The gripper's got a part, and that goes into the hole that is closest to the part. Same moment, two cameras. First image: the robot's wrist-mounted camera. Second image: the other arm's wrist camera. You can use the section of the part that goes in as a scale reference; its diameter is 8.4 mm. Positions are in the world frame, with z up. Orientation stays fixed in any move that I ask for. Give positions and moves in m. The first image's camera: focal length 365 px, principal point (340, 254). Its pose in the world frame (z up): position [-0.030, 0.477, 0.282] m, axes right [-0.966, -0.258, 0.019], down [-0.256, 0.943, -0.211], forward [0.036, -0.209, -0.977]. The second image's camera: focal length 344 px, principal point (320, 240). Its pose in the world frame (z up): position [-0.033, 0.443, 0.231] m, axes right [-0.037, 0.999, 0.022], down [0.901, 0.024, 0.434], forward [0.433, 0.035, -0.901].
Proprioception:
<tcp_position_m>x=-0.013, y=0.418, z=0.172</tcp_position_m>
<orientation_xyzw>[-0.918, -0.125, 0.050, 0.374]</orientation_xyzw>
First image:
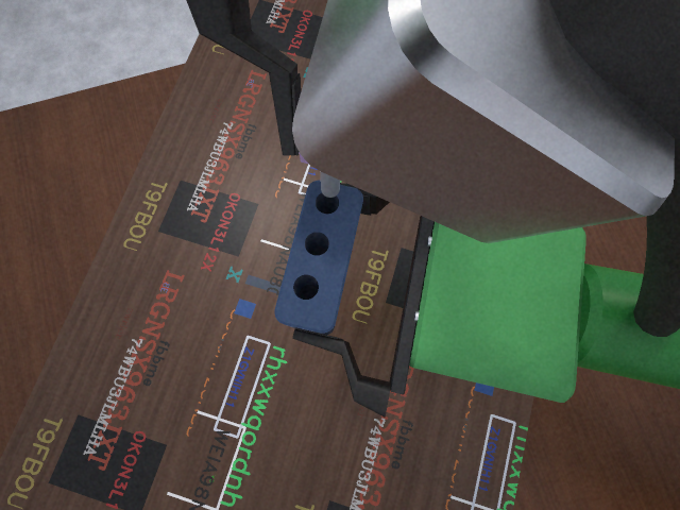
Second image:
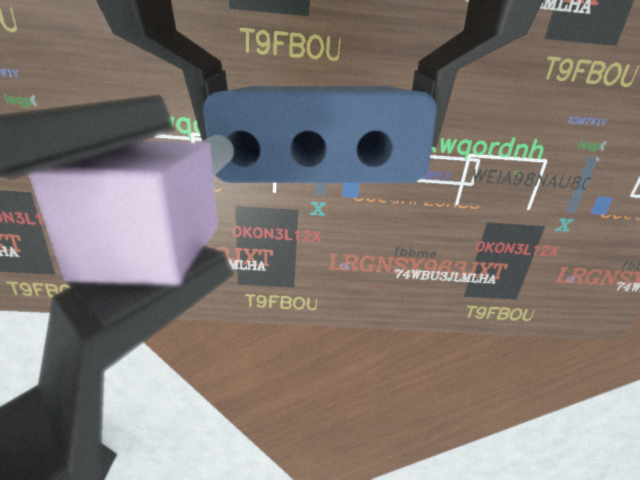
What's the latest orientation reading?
[-0.918, -0.125, 0.050, 0.374]
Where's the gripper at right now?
x=-0.013, y=0.418, z=0.172
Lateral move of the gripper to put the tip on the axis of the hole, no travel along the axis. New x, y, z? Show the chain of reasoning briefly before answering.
Now at x=-0.013, y=0.418, z=0.172
Move by x=0.000, y=0.007, z=0.000
x: -0.013 + 0.000 = -0.013
y: 0.418 + 0.007 = 0.425
z: 0.172 + 0.000 = 0.172
=> x=-0.013, y=0.425, z=0.172
